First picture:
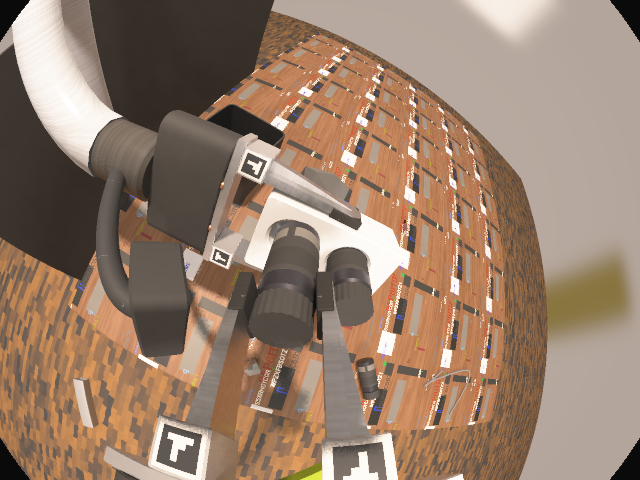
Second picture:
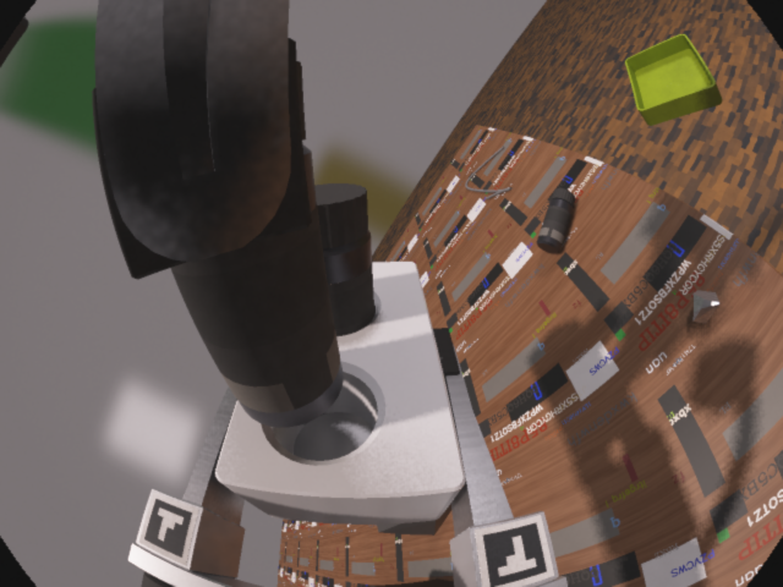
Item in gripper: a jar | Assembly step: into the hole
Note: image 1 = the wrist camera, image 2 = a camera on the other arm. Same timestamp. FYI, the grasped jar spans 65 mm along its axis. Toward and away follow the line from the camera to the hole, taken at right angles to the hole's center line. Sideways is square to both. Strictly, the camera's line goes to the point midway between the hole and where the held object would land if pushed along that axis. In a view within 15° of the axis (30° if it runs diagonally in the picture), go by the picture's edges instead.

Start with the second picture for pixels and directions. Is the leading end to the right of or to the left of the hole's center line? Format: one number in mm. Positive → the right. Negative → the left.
-5.1
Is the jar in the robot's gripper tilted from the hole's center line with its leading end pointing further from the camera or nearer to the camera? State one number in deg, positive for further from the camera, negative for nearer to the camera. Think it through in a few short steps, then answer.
If it were straight, the jar would be seen about 41° from end-on
It's seen about 41° from end-on
Its tail end leans 41 - 41 = 0°
Answer: 0
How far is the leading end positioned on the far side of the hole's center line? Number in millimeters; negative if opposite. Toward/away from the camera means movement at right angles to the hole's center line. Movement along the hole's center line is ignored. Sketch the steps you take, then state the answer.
The second picture: leading end at (291, 384), hole at (321, 406)
The first picture: leading end at (297, 239), hole at (289, 241)
Let g be the gap along the axis, d the offset away from the second picture's camera, and s the offset to the right in the second picture
s ≈ -5.1 mm
In the second picture it looks 7.2 mm out along the axis: 0.58 g + 0.82 d + 0.05 s = 7.2
In the first picture it looks -2.4 mm out along the axis: 0.58 g - 0.21 d + 0.79 s = -2.4
Solving: g = 4.9 mm, d = 5.7 mm
Answer: 5.7
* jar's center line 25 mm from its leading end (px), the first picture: (292, 266)
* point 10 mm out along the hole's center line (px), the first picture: (287, 251)
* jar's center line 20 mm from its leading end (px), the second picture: (267, 322)
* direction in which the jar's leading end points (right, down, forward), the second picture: [0.01, 0.83, 0.56]
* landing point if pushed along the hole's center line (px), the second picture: (295, 396)
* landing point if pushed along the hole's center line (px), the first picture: (298, 235)
